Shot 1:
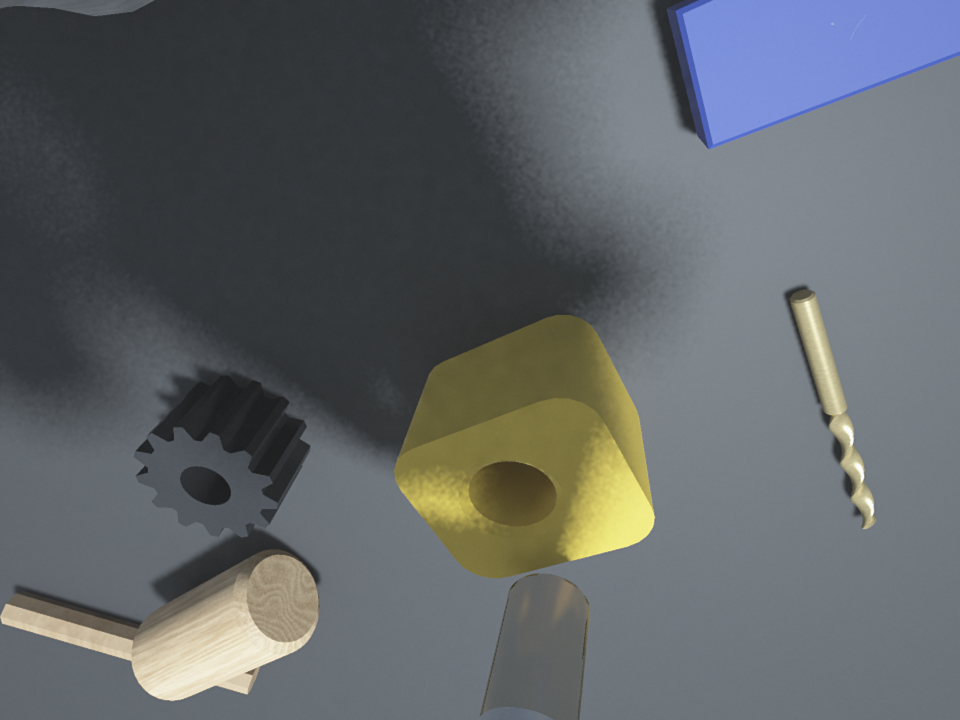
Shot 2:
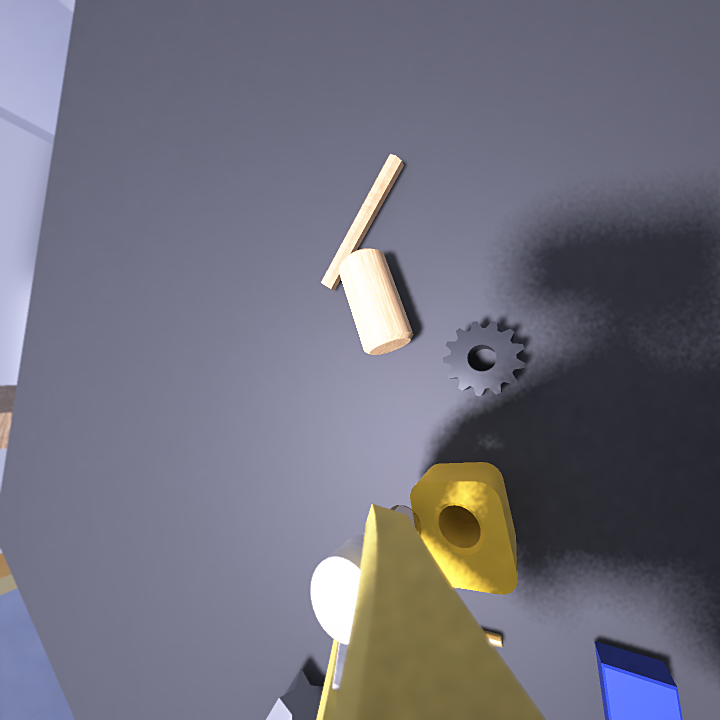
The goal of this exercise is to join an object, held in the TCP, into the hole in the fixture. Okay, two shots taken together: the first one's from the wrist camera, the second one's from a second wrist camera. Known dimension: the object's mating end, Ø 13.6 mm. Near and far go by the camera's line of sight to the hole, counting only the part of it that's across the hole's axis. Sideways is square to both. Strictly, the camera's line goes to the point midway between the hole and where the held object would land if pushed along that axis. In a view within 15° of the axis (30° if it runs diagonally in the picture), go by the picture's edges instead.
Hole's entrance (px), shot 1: (511, 501)
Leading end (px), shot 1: (549, 598)
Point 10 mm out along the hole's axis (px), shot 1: (505, 551)
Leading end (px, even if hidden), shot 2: (403, 524)
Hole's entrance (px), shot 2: (458, 528)
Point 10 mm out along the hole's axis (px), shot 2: (452, 543)
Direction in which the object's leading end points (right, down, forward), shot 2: [0.44, 0.16, 0.88]
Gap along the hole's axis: 0.0044 m
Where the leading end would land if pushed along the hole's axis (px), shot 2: (407, 518)
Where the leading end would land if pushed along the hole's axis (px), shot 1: (550, 576)
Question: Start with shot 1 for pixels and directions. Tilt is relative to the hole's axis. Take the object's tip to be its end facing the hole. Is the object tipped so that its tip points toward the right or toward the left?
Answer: Its tip points toward the right.
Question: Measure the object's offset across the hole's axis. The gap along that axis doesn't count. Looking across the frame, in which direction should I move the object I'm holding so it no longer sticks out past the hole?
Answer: To the left.
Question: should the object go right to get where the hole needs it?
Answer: no
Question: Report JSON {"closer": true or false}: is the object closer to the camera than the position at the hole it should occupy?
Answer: {"closer": false}
